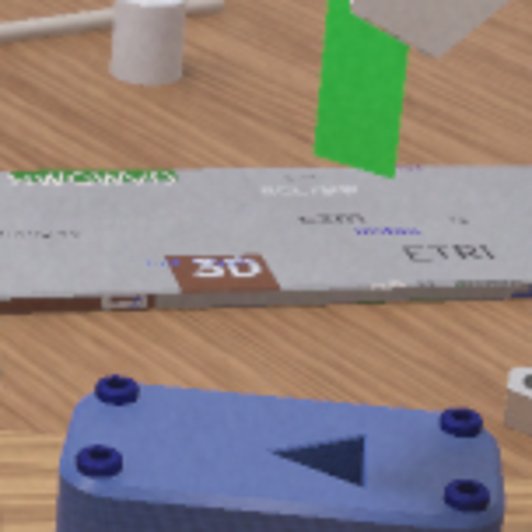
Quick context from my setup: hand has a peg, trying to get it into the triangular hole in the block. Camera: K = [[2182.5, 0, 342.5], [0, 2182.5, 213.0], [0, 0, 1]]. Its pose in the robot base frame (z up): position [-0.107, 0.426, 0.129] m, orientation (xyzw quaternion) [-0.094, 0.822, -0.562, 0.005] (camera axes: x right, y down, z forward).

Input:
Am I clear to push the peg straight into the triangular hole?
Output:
Yes. It's lined up and straight, so push it straight in.

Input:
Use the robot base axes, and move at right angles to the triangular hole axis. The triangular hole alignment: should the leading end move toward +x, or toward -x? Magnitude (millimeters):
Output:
+x, 0.3 mm

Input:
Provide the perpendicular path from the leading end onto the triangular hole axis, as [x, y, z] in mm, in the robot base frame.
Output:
[0.3, -0.3, 0.0]

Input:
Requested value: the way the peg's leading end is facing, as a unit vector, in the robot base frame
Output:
[0.00, 0.00, -1.00]

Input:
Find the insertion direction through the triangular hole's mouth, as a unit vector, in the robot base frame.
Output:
[0.00, 0.00, -1.00]

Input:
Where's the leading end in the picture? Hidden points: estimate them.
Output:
[367, 160]

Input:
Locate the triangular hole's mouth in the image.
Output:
[333, 457]

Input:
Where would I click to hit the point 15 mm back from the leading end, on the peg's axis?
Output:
[378, 46]

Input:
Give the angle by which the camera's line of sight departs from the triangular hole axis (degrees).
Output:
62°

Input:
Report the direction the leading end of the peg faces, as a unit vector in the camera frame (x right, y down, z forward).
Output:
[-0.09, 0.92, 0.37]
